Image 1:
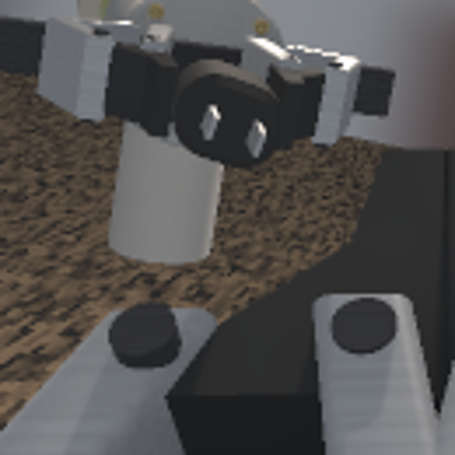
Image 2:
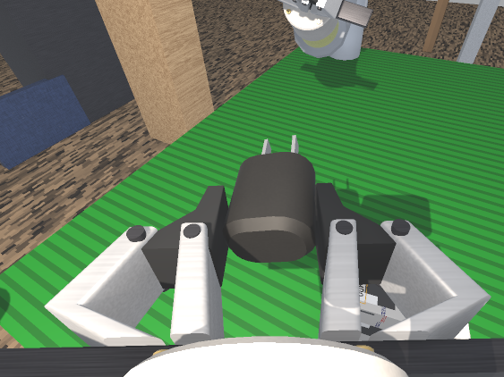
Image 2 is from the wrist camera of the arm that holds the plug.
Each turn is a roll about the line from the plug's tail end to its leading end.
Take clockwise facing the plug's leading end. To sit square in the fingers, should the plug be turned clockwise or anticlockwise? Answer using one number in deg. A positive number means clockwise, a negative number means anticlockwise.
-13
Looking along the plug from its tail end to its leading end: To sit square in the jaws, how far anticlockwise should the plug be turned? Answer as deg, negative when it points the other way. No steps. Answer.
-13
